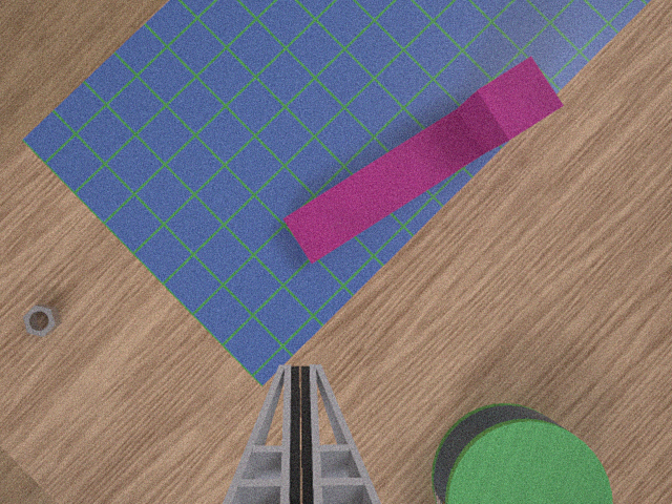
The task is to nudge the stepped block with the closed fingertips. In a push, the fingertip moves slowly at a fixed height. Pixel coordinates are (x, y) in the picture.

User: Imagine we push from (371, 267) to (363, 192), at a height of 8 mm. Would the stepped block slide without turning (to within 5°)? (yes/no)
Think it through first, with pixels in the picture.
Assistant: In the picture, it goes mostly up.
The center of mass is at (439, 150). Projected to the push's height, it's at (435, 153).
The push's line passes left of the center of mass.
Pushing up, left of the center of mass, turns it clockwise.
Answer: no
